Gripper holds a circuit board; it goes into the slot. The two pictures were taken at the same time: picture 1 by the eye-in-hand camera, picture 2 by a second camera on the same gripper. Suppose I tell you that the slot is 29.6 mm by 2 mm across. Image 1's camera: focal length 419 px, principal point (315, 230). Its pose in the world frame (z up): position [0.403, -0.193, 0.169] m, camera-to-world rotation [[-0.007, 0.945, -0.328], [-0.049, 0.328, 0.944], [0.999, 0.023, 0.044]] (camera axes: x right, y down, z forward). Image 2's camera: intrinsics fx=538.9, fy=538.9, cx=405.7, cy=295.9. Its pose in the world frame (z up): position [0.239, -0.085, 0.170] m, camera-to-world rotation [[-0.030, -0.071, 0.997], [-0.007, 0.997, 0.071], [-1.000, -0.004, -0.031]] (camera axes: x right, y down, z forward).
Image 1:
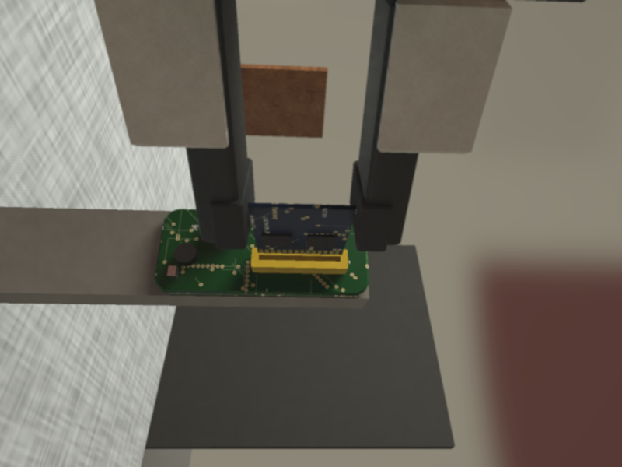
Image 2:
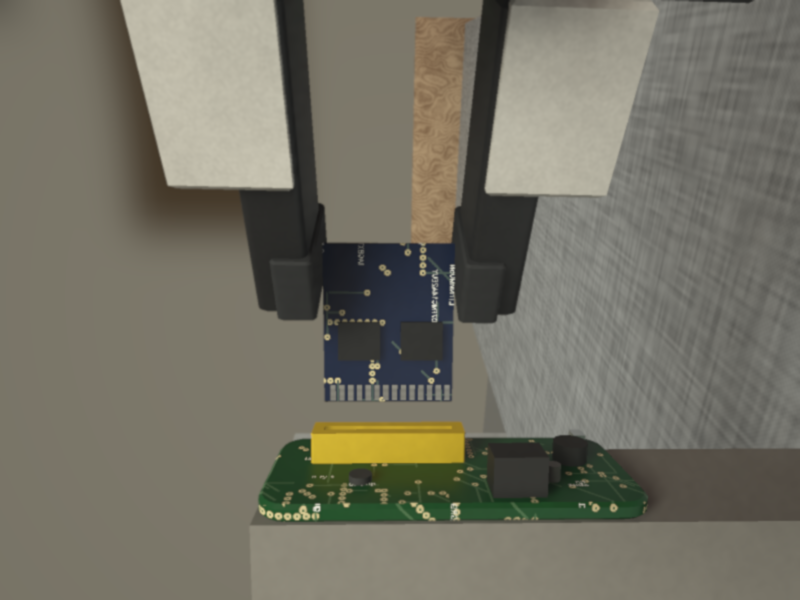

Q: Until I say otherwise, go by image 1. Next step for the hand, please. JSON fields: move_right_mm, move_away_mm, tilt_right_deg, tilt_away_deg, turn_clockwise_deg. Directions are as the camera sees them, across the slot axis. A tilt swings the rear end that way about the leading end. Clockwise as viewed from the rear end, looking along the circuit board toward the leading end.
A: {"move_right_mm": -0.1, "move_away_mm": 0.0, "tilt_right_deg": 0, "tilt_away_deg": 0, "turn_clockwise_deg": 0}
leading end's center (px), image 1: (300, 251)
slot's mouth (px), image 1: (299, 258)
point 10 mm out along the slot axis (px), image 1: (300, 248)
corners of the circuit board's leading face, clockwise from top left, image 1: (258, 248), (342, 250), (342, 254), (258, 253)
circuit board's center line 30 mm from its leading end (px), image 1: (302, 215)
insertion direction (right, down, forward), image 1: [-0.05, 0.39, 0.92]
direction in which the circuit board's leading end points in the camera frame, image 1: [-0.05, 0.39, 0.92]
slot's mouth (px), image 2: (388, 427)
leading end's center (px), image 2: (388, 400)
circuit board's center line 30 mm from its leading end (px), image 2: (388, 270)
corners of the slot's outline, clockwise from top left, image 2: (325, 426), (451, 425), (452, 428), (324, 429)
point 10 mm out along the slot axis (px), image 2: (388, 385)
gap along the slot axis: 6.5 mm
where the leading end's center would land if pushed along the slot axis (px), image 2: (388, 427)
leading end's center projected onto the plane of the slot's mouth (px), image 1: (300, 257)
